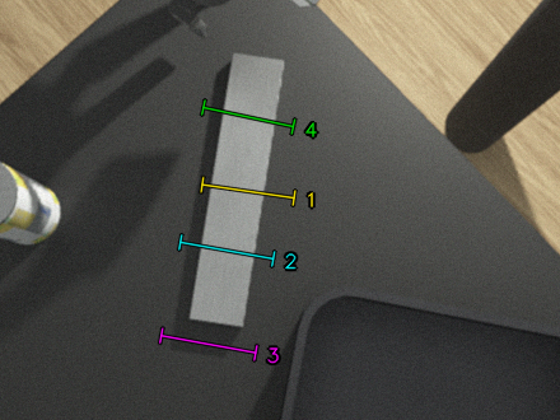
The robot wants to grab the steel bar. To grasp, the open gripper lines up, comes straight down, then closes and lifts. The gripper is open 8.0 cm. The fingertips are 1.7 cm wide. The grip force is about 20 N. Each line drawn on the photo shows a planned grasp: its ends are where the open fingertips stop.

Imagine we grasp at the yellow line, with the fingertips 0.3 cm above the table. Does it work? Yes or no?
Yes
